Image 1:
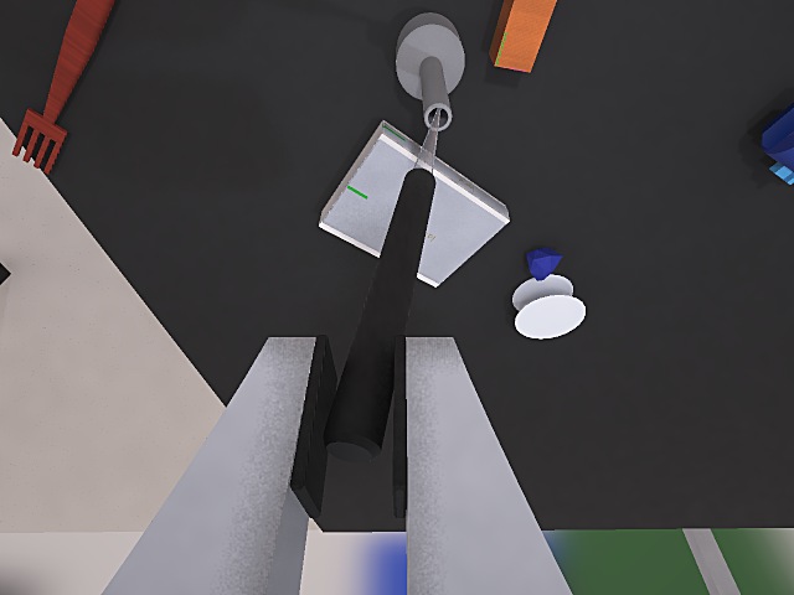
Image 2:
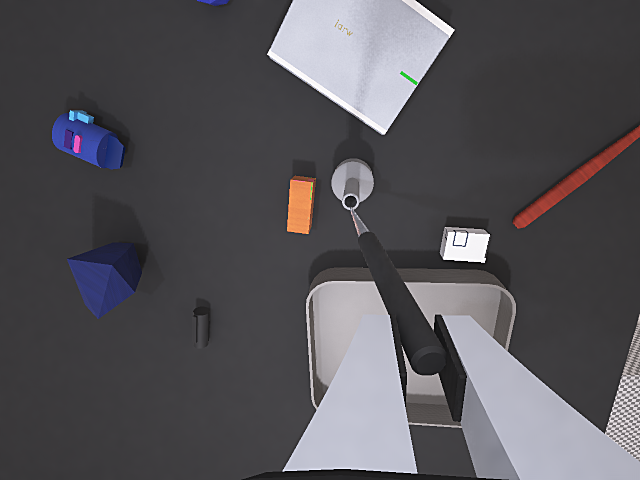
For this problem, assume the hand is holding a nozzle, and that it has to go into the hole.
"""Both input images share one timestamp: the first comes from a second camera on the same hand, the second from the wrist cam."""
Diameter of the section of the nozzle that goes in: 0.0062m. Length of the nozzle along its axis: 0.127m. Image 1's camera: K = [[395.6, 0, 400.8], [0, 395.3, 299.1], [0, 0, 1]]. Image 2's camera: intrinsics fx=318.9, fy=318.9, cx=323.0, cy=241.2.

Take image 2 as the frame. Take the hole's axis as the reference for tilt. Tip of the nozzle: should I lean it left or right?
Right.
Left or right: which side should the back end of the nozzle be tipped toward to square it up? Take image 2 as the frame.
Left
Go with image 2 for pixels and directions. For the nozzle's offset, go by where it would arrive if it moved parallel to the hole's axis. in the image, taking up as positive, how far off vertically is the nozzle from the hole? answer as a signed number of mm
-3.4 mm
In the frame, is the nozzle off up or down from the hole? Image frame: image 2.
down
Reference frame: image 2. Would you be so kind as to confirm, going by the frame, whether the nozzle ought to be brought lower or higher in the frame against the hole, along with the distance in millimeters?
Higher, 3.4 mm
